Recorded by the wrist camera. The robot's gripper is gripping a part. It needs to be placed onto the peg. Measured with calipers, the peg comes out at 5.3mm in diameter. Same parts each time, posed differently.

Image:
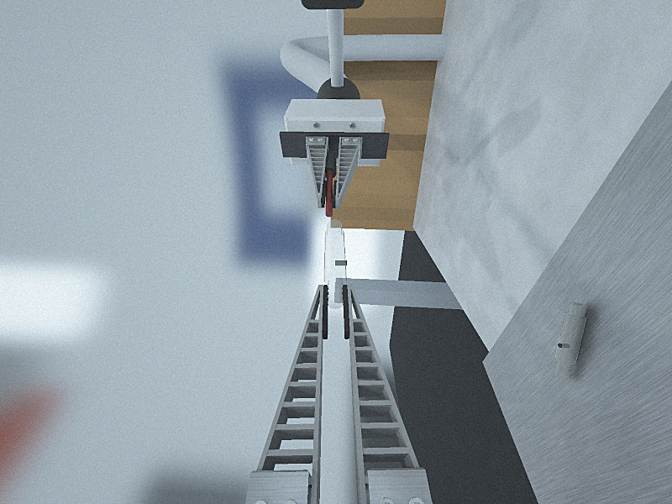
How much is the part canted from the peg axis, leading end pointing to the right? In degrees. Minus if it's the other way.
-0.3
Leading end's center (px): (334, 225)
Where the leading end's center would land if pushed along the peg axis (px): (334, 214)

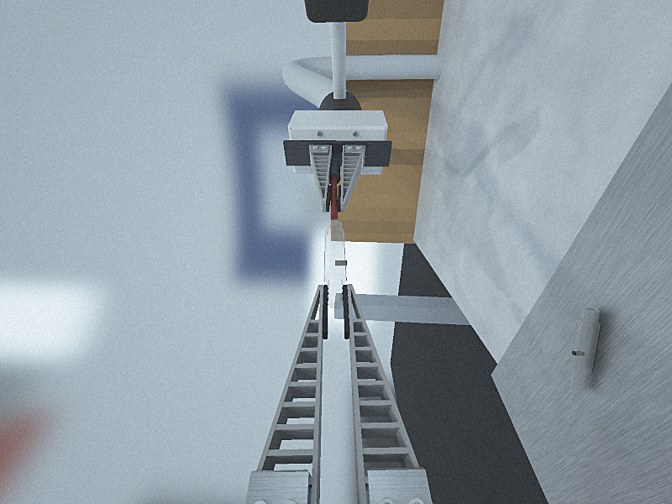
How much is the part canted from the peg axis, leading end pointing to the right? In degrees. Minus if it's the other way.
0.0
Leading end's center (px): (334, 225)
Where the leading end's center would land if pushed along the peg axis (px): (334, 217)

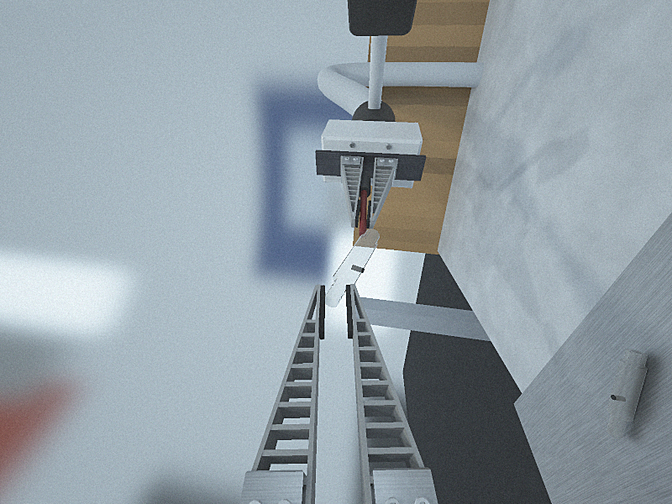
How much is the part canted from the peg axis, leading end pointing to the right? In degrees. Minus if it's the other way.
20.0
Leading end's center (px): (372, 234)
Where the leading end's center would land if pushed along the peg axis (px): (372, 231)
